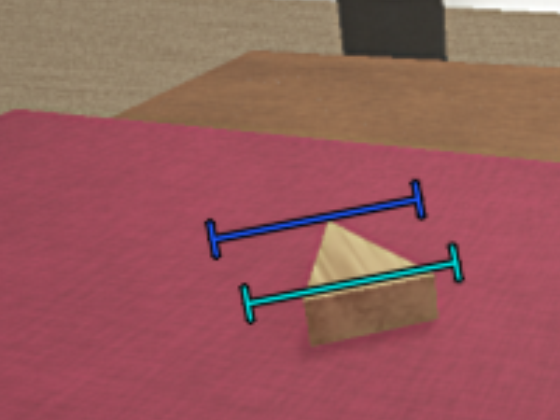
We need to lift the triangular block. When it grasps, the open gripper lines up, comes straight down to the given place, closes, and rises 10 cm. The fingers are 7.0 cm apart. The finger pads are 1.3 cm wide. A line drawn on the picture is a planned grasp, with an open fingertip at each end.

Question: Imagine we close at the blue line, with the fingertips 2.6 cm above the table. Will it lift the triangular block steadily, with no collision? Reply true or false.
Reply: false
